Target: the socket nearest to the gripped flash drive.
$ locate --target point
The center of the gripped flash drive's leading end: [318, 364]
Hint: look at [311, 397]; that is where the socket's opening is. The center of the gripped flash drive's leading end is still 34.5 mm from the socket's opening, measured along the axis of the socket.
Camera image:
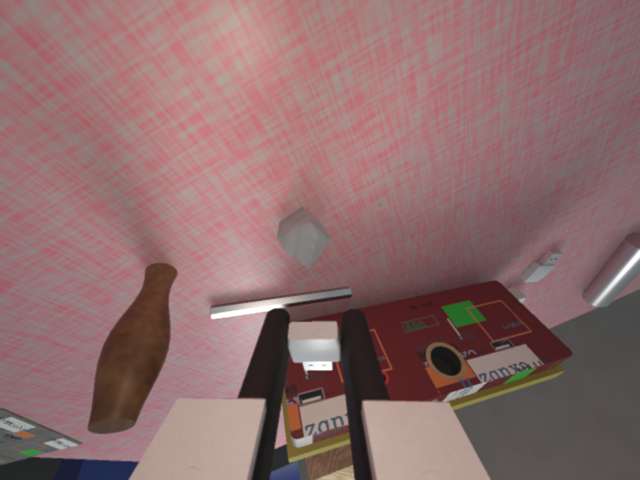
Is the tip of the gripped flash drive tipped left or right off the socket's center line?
Right
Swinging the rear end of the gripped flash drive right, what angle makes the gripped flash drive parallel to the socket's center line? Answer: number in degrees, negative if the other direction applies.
4
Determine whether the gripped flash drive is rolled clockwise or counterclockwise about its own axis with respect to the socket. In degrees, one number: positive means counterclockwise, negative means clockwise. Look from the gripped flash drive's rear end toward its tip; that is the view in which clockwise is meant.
-14
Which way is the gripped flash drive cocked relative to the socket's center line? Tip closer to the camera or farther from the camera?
Farther
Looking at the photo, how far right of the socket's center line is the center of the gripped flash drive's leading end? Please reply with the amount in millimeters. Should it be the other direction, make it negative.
3.1
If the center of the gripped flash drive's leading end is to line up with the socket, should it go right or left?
Left
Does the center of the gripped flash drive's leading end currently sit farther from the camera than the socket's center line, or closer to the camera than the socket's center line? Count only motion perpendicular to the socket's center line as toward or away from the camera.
Farther
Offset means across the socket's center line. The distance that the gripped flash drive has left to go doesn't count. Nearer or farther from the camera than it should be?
farther
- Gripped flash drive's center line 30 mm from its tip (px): [313, 331]
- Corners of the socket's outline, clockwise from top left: [298, 395], [321, 388], [324, 399], [300, 405]
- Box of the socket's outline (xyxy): [298, 388, 324, 405]
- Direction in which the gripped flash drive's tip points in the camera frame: [0.06, 0.72, 0.69]
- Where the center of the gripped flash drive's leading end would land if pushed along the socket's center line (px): [317, 394]
